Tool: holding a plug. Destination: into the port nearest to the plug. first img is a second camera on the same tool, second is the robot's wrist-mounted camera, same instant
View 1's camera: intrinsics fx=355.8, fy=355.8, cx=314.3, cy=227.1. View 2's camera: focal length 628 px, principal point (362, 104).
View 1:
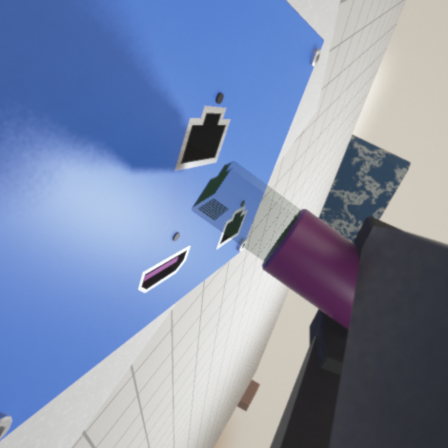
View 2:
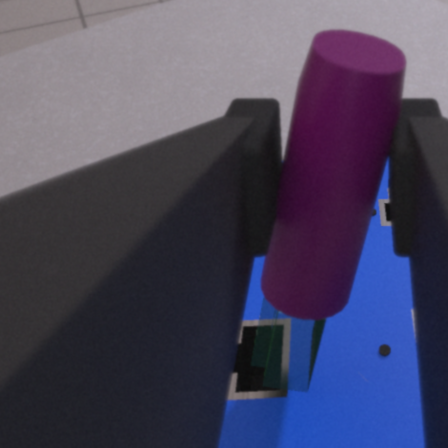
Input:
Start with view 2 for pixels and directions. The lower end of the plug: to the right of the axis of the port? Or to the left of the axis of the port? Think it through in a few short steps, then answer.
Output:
Tip at (288, 358), port at (260, 357)
Gap along the axis ≈ 6.3 mm
Pushed straight in, it lands at (291, 381)
Its miss has a component of 26.9 px to the right
Scale that way ≈ 6.31 px/mm
Offset = 26.9 / 6.31 = 4.3 mm
So: Right
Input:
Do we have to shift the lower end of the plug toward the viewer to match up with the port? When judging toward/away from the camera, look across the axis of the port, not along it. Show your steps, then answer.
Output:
View 2: tip at (288, 358), port at (260, 357)
View 1: tip at (213, 186), port at (204, 142)
Let g be the gap along the axis, d the offset away from view 2's camera, and s the offset to the right in view 2
s ≈ 4.3 mm
In view 2 it looks -1.1 mm out along the axis: 0.56 g + 0.83 d - 0.03 s = -1.1
In view 1 it looks 4.3 mm out along the axis: 0.9 g + 0.39 d + 0.2 s = 4.3
Solving: g = 6.1 mm, d = -5.3 mm
So: No
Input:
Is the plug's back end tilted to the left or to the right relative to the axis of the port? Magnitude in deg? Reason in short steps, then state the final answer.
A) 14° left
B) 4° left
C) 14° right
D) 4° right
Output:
Tip at (288, 358)
50 mm back along its center line: (356, 63)
If it were straight, that would be at (256, 85)
The difference has a component of 107.0 px to the right
At about 8.78 px/mm, that's 107.0 / 8.78 = 12.2 mm
Its back end leans asin(12.2 / 50) = 14° that way, so its tip points to the left
So: C
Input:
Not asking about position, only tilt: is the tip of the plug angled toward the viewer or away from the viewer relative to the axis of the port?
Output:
Toward
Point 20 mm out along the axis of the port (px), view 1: (300, 190)
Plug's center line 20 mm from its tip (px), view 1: (304, 252)
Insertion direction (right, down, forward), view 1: [-0.89, -0.45, 0.09]
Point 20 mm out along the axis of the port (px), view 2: (247, 276)
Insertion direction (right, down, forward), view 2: [0.00, 0.82, 0.57]
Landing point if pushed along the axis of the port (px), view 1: (182, 171)
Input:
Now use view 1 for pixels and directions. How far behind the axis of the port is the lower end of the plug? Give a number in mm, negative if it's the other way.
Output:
-2.7
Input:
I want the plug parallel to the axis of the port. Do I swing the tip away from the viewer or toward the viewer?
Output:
Away
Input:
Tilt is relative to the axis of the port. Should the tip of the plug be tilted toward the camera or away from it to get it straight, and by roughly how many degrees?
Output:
Away from the camera, 12°
